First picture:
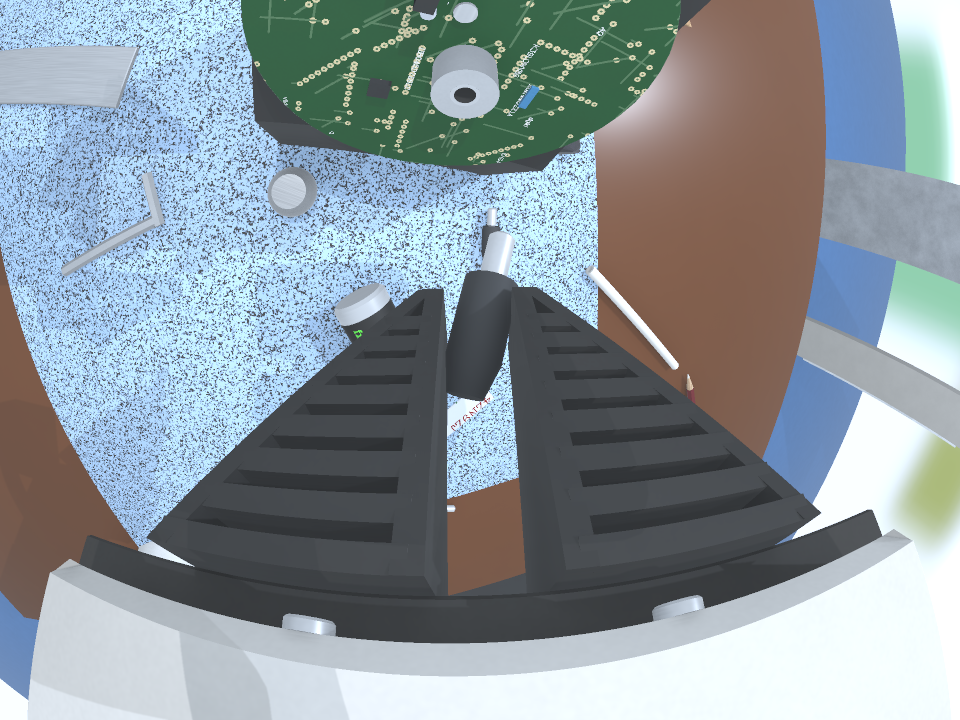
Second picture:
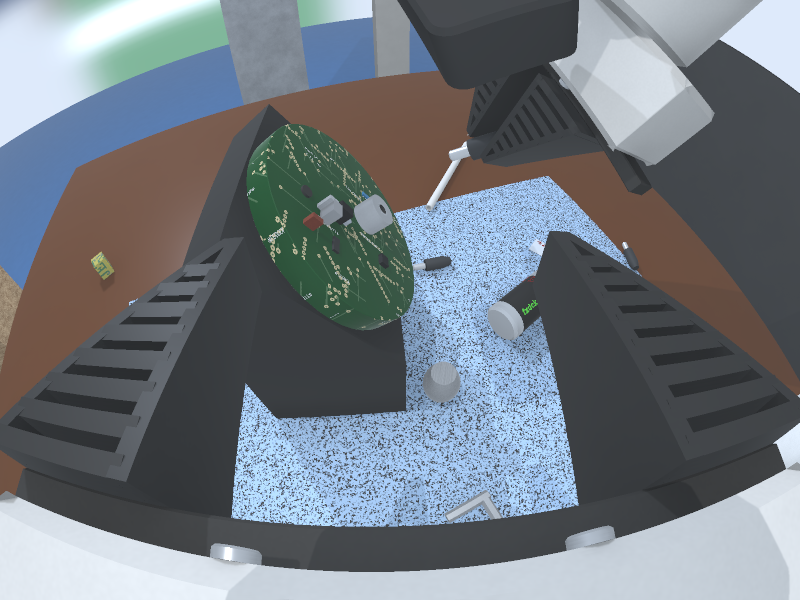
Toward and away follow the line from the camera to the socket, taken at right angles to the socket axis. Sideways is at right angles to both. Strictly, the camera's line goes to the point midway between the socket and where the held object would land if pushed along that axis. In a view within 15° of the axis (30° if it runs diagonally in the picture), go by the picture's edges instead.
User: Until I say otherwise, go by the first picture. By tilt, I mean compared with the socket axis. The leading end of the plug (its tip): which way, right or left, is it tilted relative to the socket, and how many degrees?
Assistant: Right, 14°
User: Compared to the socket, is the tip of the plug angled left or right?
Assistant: Right.
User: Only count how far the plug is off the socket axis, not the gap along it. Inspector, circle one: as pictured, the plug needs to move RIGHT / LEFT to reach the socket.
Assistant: Left
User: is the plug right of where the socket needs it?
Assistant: yes
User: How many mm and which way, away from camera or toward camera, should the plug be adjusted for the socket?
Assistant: 1.1 mm toward the camera.
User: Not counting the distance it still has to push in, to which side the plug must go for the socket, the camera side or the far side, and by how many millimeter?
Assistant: To the camera side, 1.1 mm.
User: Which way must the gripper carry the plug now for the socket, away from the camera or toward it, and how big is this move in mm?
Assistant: Toward the camera, 1.1 mm.
